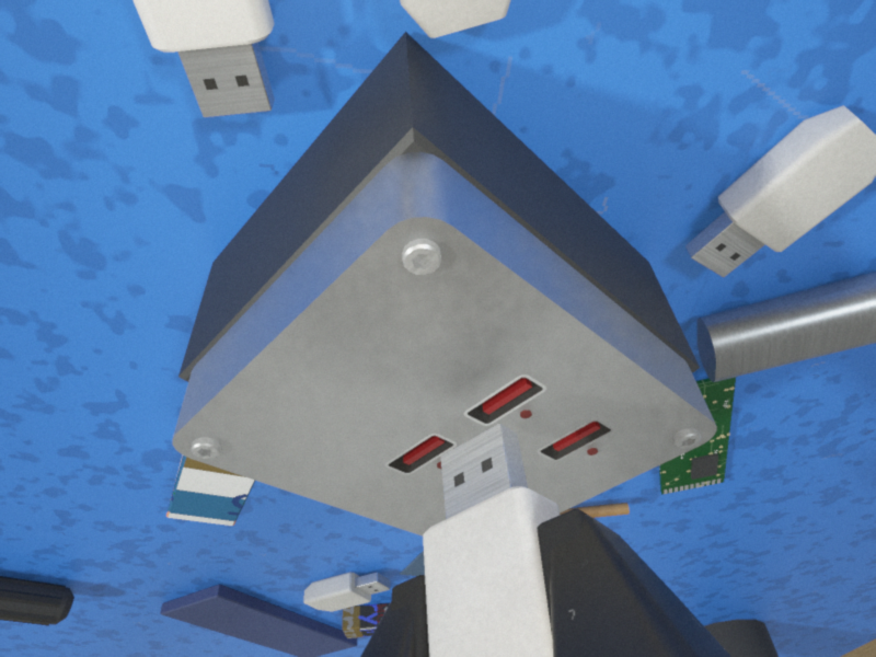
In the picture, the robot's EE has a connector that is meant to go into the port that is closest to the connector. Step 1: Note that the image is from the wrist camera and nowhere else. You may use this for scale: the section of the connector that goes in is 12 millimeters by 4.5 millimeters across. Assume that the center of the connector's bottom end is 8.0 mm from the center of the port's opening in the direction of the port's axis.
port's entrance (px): [504, 401]
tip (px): [478, 444]
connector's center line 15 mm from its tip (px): [491, 538]
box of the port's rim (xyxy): [465, 375, 544, 424]
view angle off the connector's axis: 58 degrees
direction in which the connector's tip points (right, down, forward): [-0.08, -0.73, 0.68]
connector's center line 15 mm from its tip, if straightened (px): [490, 538]
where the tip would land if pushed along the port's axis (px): [472, 402]
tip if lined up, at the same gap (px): [511, 443]

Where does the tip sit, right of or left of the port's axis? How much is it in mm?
5.1 mm left

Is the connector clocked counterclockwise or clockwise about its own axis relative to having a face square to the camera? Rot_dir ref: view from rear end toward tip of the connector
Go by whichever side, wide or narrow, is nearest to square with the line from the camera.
counterclockwise

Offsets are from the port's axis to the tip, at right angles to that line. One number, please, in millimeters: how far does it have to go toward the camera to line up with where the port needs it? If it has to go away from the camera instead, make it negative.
-1.1 mm
